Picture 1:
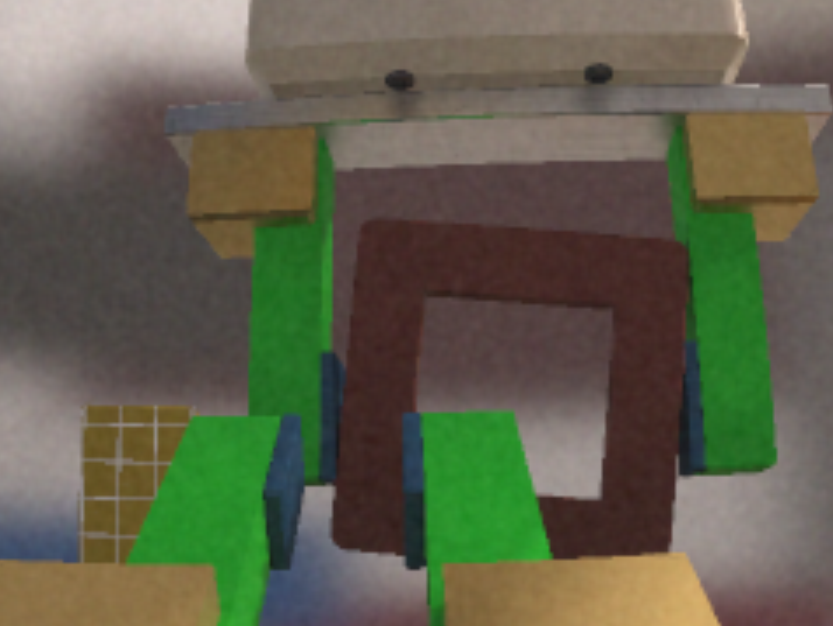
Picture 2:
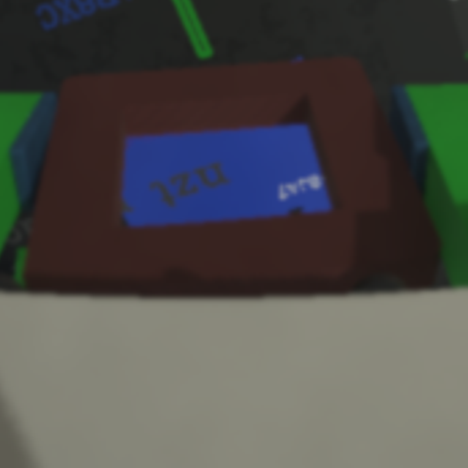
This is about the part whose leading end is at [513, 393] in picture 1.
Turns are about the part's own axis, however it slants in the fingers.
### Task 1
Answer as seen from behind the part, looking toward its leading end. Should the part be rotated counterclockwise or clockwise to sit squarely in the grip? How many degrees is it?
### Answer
6° clockwise
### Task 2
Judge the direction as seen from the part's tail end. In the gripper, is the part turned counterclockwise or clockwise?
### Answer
counterclockwise
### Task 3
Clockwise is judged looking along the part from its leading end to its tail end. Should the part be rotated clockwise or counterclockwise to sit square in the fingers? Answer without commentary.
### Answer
counterclockwise
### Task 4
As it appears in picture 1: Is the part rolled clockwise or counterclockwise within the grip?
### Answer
clockwise
